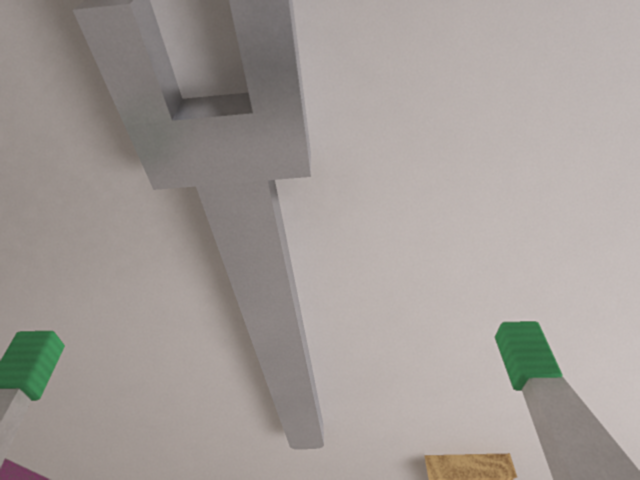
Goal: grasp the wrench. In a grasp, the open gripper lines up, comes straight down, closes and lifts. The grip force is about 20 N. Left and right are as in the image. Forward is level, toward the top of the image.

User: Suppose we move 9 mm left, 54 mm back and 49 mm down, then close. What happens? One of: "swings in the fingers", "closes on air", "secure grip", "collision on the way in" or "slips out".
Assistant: secure grip

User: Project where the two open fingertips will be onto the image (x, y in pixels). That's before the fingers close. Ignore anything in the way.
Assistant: (143, 308) and (402, 303)
